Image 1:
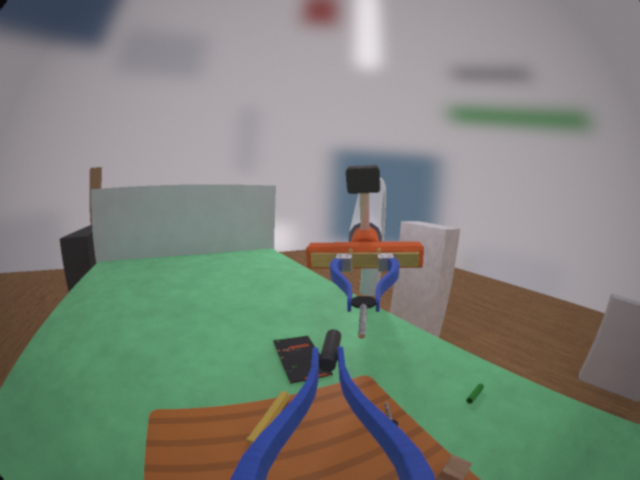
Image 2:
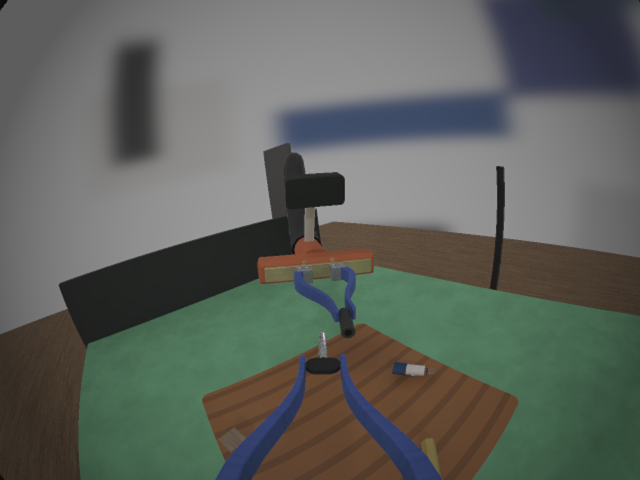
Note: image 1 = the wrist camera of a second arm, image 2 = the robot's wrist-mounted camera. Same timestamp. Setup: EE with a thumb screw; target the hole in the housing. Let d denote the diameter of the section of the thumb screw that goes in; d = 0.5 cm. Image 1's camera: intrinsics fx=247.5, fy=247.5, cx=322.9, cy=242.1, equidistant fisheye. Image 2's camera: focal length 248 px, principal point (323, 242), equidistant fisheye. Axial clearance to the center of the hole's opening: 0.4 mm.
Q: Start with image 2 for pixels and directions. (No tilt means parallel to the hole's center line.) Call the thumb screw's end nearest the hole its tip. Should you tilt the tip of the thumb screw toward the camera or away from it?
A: toward

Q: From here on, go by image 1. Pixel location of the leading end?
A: (361, 336)

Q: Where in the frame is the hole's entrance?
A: (333, 335)

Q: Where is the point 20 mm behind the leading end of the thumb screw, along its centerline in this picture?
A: (362, 317)

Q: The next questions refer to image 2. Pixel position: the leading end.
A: (322, 334)

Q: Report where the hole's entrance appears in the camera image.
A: (348, 332)

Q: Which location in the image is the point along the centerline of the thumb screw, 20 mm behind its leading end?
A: (322, 349)

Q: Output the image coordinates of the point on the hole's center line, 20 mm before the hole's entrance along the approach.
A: (351, 349)

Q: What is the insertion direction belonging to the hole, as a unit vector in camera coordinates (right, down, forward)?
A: [-0.02, -0.20, 0.98]

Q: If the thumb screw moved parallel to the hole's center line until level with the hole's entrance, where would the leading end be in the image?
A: (322, 334)

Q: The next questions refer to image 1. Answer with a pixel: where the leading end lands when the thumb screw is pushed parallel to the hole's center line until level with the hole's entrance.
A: (361, 336)

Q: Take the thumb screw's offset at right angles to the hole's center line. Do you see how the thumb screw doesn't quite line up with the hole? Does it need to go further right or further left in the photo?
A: It needs to go further left.

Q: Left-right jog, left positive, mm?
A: 17.6 mm
